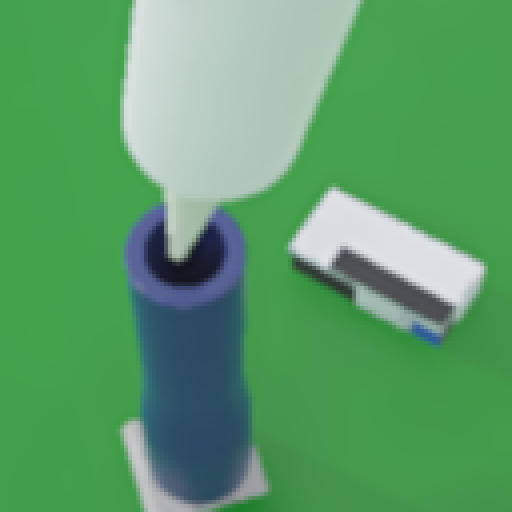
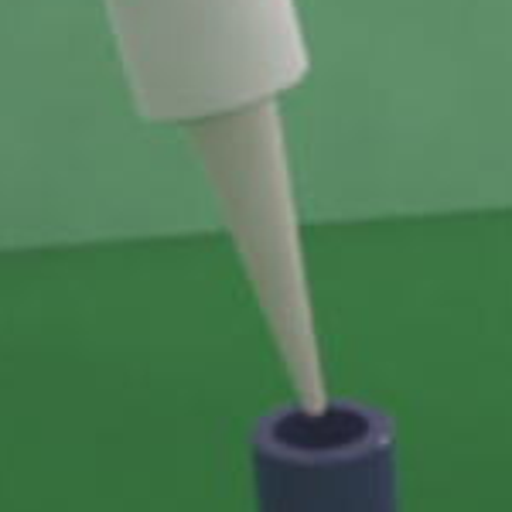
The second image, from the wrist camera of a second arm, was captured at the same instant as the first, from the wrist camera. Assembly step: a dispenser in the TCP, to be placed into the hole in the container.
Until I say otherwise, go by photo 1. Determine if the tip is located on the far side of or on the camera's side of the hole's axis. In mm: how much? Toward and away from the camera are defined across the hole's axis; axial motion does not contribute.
Camera's side, 1 mm
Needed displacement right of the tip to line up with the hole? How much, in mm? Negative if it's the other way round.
1
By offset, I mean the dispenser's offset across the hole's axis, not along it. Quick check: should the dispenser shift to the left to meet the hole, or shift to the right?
It should shift to the right.
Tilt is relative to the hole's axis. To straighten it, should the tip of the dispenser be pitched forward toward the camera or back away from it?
The tip should be pitched forward toward the camera.
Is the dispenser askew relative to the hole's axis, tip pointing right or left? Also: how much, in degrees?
Left, 7 deg
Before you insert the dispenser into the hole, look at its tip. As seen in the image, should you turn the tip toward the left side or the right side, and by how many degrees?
The right side, 7 degrees
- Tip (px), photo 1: (177, 251)
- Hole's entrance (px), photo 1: (185, 251)
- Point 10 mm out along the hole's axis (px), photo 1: (182, 219)
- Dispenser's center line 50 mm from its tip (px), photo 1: (217, 102)
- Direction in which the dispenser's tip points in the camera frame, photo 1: [-0.02, 0.26, 0.96]
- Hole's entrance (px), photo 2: (320, 428)
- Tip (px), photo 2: (315, 409)
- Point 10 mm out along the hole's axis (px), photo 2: (315, 358)
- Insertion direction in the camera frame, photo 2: [0.10, 0.93, 0.36]
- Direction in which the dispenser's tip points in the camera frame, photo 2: [0.28, 0.88, 0.38]
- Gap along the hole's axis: 2 mm
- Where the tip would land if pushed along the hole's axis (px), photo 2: (316, 423)
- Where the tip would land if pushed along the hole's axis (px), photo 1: (178, 257)
